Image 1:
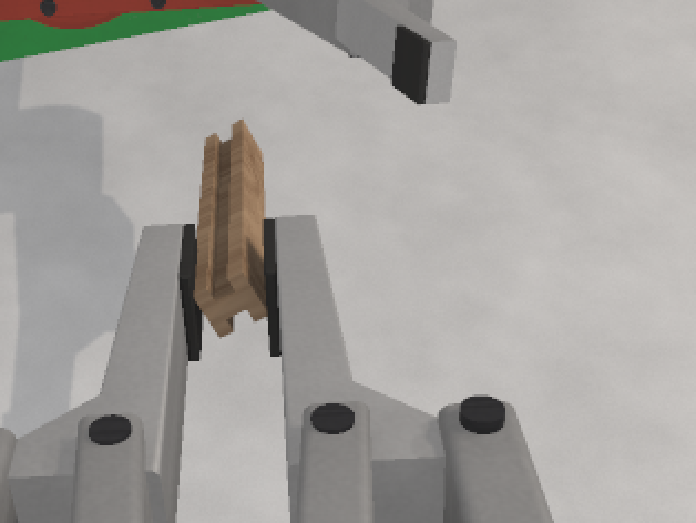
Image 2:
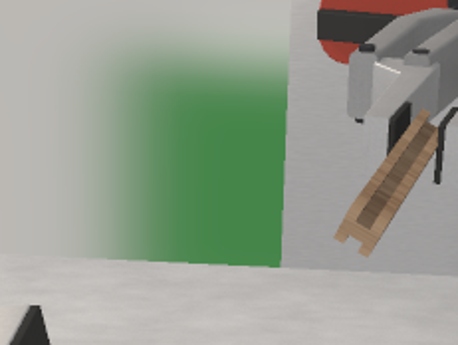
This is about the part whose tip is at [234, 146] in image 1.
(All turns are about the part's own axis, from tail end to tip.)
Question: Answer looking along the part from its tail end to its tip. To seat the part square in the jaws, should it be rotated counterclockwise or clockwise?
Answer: Clockwise
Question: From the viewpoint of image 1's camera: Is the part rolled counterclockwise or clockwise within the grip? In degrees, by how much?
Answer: 24° counterclockwise
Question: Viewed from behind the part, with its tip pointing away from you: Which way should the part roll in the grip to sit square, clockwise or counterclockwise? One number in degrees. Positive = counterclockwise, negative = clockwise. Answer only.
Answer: -24
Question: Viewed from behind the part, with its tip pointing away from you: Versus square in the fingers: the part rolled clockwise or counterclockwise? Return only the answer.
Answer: Counterclockwise
